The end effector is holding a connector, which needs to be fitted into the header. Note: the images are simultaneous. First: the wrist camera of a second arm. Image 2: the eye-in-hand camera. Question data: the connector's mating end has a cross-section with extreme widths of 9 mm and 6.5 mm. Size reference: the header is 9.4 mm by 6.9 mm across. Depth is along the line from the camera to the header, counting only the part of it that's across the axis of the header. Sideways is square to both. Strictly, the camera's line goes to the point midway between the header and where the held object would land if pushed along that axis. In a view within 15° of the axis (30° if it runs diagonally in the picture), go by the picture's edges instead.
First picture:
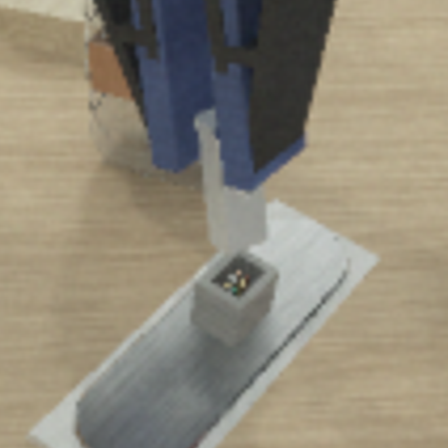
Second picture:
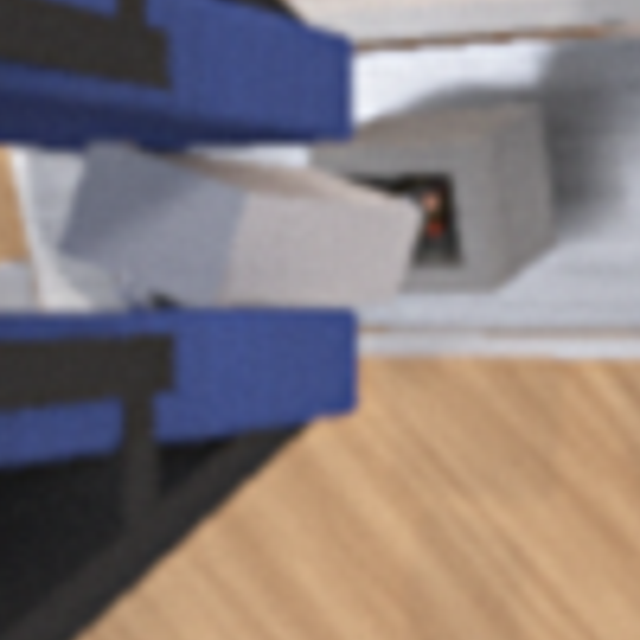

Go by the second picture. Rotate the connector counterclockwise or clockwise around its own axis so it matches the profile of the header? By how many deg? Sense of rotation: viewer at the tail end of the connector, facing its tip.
Counterclockwise, 20 degrees

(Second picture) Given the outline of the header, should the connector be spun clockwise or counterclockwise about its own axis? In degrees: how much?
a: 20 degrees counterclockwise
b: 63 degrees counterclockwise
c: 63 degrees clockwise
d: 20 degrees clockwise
a

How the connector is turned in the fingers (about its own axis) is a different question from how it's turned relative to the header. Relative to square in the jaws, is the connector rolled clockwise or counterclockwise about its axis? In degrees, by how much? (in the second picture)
Clockwise, 20 degrees

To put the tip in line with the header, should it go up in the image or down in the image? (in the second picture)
Down

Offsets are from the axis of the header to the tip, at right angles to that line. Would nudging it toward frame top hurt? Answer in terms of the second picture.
Yes

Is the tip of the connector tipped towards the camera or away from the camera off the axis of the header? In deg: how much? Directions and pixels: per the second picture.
Away, 12 degrees

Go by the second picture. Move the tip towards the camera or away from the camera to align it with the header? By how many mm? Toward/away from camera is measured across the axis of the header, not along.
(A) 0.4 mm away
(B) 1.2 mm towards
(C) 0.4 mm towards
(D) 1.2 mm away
D

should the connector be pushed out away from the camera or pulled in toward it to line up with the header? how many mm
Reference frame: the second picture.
pushed out away from the camera, 1.2 mm
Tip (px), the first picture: (239, 242)
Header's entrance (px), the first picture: (238, 275)
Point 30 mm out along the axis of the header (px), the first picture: (258, 161)
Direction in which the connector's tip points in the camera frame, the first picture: [0.07, 0.87, 0.48]
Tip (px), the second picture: (353, 234)
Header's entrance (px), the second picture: (398, 221)
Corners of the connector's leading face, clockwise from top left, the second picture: (311, 168), (426, 210), (396, 302), (282, 257)
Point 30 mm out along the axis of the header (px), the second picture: (174, 360)
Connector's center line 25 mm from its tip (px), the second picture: (171, 224)
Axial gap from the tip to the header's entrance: 7.9 mm
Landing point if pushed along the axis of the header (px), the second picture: (404, 203)
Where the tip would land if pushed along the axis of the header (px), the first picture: (234, 270)
